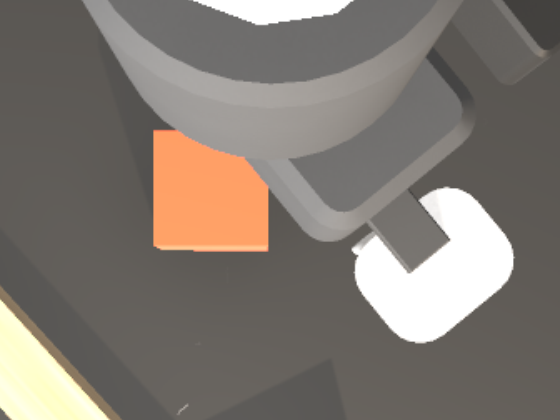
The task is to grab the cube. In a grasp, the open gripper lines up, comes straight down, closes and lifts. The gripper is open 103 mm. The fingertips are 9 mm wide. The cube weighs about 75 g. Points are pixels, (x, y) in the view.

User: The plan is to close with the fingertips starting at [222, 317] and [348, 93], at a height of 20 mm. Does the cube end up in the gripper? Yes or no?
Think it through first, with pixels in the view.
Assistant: Way in: clear.
The fingers overlap it by 23 mm from their tips.
They meet a corner or a slope.
That's too steep for friction to hold.
Answer: No
